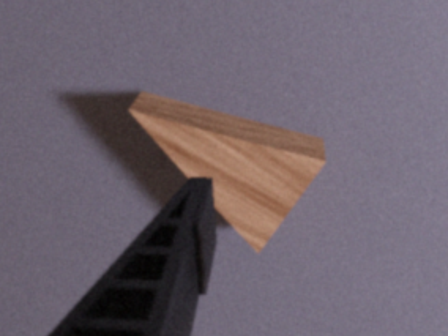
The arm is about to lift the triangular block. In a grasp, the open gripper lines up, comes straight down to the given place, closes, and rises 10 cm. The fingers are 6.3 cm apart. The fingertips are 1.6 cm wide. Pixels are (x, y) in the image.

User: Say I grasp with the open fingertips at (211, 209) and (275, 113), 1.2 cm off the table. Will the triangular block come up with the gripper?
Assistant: Yes
